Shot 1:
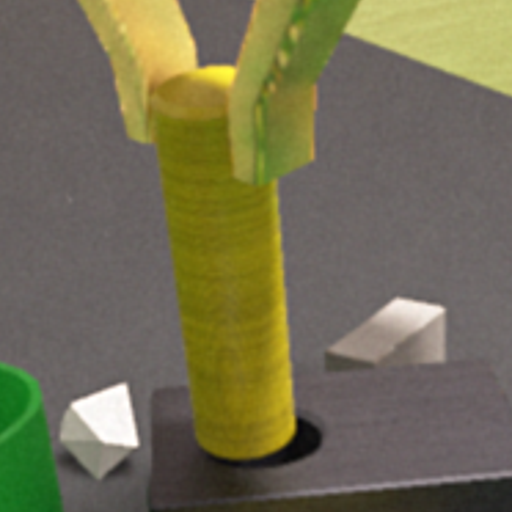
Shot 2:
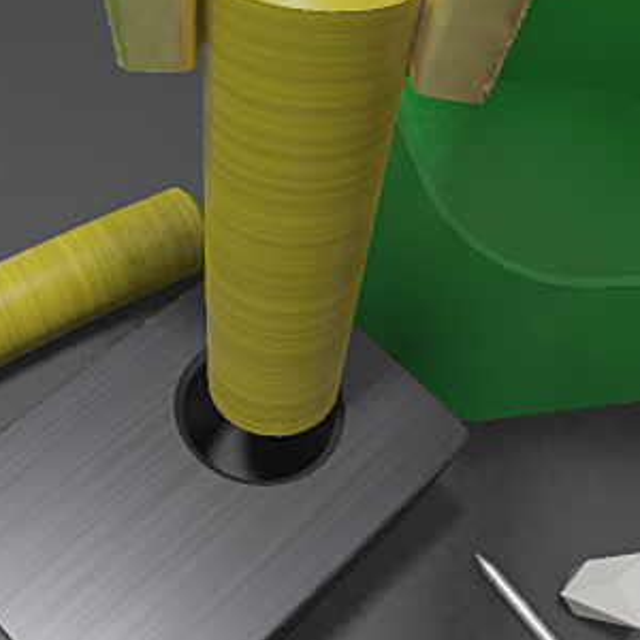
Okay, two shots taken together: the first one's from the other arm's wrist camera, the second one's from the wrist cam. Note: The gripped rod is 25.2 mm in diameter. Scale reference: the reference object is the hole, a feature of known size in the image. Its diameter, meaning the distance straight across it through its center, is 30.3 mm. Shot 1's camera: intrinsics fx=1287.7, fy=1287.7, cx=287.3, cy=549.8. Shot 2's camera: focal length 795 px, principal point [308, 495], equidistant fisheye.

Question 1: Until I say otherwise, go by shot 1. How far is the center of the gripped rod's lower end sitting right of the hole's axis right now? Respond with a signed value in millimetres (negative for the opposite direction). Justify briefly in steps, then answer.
Tip at [245, 434], hole at [263, 435]
Gap along the axis ≈ 1.4 mm
Pushed straight in, it lands at [246, 439]
Its miss has a component of 17.3 px left
Scale that way ≈ 3.92 px/mm
Offset = 17.3 / 3.92 = 4.4 mm
Answer: -4.4
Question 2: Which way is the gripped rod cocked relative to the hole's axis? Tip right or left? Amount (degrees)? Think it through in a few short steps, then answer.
Tip at [245, 434]
50 mm back along its center line: [226, 256]
If it were straight, that would be at [227, 245]
The difference has a component of 1.8 px left
At about 4.34 px/mm, that's 1.8 / 4.34 = 0.4 mm
Its top leans asin(0.4 / 50) = 0° that way
Answer: 0 degrees
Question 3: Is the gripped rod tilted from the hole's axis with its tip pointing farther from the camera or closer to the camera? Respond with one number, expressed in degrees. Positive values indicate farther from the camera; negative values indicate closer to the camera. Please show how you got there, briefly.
If it were straight, the gripped rod would be seen about 61° from end-on
It's seen about 55° from end-on
Its top leans 61 - 55 = 6° closer to the camera, so its tip points farther from the camera
Answer: 6
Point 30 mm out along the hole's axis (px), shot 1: [253, 326]
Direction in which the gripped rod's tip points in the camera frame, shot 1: [0.06, 0.75, 0.65]
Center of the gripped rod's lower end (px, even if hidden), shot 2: [273, 385]
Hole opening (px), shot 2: [260, 405]
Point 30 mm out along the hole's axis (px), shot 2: [281, 320]
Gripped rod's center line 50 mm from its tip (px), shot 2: [291, 192]
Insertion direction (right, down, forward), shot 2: [-0.17, 0.36, 0.92]
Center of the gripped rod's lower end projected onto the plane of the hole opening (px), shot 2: [272, 388]
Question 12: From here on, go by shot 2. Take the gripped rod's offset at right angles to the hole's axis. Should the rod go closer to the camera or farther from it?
Closer
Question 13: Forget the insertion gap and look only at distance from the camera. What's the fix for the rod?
Move it toward the camera.
